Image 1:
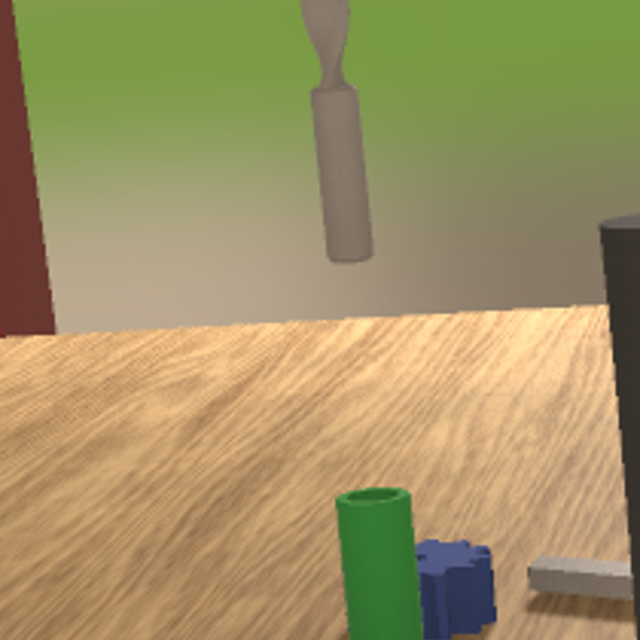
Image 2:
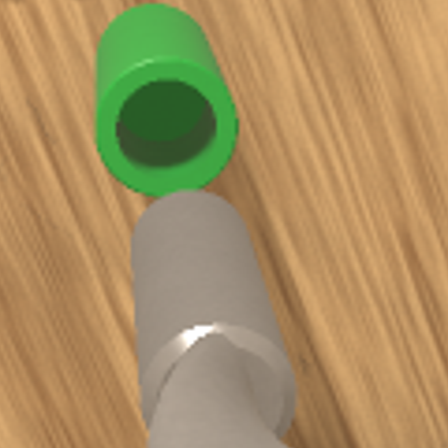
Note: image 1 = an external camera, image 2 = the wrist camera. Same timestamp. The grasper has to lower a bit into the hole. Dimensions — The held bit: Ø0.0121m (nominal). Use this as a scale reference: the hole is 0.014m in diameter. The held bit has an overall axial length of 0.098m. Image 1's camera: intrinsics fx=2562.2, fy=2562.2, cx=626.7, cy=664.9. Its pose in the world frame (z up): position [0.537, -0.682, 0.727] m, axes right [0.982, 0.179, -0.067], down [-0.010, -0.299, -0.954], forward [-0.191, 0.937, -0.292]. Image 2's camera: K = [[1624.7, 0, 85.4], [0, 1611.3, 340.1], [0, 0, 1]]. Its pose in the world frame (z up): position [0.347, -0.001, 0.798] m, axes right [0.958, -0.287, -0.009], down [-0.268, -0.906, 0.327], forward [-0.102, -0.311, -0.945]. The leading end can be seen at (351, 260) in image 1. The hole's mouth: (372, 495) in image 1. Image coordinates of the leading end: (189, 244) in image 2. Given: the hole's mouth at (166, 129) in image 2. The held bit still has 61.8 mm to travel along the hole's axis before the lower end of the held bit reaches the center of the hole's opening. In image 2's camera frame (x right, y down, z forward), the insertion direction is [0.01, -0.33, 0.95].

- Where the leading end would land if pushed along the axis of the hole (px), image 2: (166, 124)
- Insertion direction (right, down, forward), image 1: [0.07, 0.95, 0.29]
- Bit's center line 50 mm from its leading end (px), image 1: (330, 61)
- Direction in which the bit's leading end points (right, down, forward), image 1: [0.07, 0.95, 0.30]
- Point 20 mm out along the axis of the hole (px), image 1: (365, 421)
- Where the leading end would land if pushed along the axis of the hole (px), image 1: (374, 494)
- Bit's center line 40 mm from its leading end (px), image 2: (216, 384)

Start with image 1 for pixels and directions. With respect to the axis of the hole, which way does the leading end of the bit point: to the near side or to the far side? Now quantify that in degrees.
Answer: Far side, 0.4°
